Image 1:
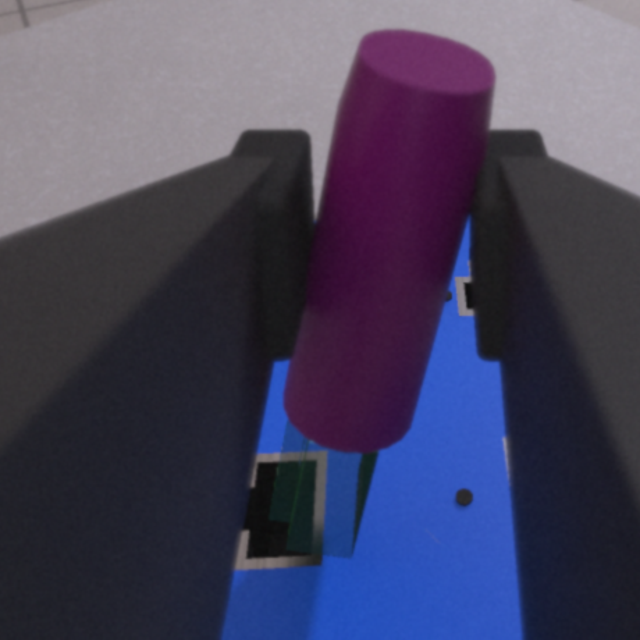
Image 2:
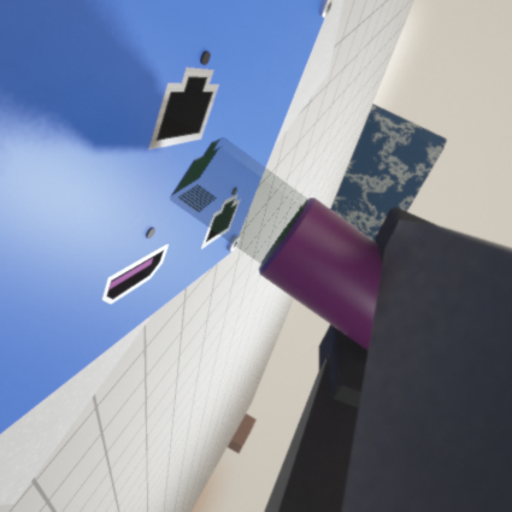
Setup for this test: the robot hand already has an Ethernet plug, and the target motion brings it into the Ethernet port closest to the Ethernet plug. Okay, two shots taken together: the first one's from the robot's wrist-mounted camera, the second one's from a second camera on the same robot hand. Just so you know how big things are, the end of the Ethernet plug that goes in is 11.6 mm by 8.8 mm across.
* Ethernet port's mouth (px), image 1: (283, 507)
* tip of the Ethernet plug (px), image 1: (323, 509)
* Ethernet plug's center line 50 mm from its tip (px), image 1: (423, 78)
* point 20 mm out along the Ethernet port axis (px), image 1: (264, 389)
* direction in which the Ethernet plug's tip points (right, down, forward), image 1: [-0.21, 0.88, 0.43]
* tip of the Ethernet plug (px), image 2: (196, 170)
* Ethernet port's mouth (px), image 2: (186, 114)
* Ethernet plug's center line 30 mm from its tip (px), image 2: (366, 292)
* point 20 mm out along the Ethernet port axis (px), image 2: (307, 175)
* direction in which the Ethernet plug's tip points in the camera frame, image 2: [-0.80, -0.59, -0.12]
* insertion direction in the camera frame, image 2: [-0.89, -0.45, 0.09]
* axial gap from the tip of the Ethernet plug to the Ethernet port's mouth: 6.3 mm
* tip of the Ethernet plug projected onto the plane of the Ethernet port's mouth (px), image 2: (158, 150)
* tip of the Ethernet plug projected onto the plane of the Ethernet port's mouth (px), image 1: (327, 542)
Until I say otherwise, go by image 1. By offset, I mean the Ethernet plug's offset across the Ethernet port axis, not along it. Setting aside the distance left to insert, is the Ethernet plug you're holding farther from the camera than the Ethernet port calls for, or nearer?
Nearer
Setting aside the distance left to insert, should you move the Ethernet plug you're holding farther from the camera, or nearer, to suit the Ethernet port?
Farther
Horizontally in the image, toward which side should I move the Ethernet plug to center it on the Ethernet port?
The left.
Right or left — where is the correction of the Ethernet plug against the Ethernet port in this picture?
Left
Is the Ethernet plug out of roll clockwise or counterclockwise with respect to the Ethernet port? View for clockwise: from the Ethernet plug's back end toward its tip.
clockwise
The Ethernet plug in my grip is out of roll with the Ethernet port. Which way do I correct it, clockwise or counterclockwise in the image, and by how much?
Counterclockwise, by 3°.
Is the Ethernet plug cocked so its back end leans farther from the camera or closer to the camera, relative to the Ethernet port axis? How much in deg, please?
farther, 6°
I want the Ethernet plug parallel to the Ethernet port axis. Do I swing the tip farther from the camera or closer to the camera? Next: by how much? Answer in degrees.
farther, 6°
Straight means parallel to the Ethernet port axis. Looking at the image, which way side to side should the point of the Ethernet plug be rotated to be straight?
Right
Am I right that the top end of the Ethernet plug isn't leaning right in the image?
No
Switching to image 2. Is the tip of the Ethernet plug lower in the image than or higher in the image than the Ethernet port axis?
lower
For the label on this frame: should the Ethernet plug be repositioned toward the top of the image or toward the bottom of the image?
Top
